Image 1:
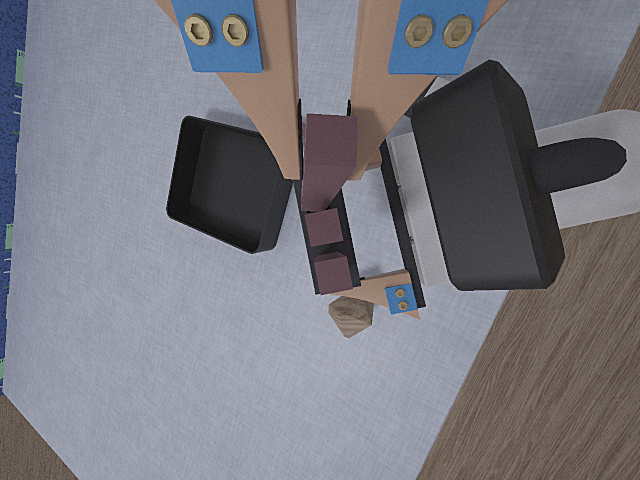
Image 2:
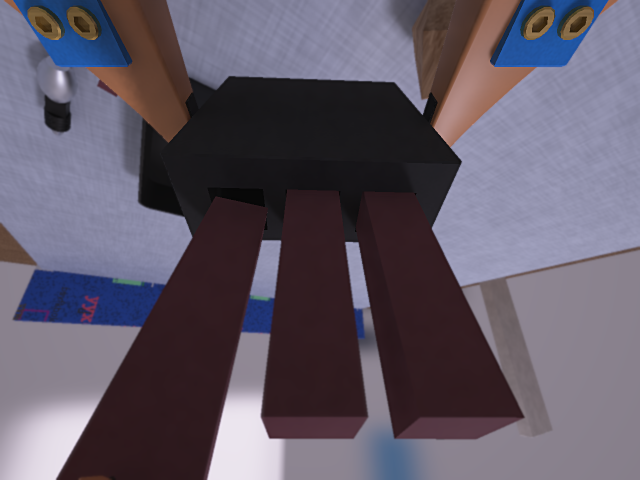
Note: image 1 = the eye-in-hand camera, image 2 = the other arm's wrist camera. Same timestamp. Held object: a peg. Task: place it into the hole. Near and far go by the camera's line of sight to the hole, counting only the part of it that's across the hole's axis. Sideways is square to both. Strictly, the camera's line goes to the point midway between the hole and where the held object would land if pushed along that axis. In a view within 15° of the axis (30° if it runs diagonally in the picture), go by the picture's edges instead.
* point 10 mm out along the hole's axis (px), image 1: [316, 196]
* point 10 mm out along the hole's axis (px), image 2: [231, 235]
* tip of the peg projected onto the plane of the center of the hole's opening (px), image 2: [241, 216]
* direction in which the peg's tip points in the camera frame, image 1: [-0.06, 0.03, 1.00]
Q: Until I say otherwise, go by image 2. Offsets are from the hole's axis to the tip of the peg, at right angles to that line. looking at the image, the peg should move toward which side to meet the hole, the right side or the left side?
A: the left side
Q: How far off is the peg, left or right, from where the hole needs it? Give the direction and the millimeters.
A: 1.1 mm right
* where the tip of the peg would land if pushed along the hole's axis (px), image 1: [313, 200]
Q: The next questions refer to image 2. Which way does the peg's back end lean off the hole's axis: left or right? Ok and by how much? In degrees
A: 2° left
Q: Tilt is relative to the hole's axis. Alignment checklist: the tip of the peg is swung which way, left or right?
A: right
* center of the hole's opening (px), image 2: [239, 210]
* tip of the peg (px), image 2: [239, 222]
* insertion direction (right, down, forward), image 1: [0.03, 0.01, 1.00]
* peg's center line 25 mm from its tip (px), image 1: [315, 190]
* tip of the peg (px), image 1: [312, 199]
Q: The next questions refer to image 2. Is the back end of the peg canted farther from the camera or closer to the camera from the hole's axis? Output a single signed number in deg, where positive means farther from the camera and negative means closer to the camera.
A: -5
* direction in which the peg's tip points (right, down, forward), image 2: [-0.01, -0.62, 0.78]
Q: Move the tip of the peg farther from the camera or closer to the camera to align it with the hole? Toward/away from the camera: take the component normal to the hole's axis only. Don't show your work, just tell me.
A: closer
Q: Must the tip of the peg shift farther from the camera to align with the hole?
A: no
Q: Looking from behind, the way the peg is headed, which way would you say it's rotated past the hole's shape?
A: Clockwise.
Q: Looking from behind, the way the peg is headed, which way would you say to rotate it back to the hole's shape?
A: Counterclockwise.
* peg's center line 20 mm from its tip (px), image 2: [219, 277]
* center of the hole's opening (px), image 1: [316, 199]
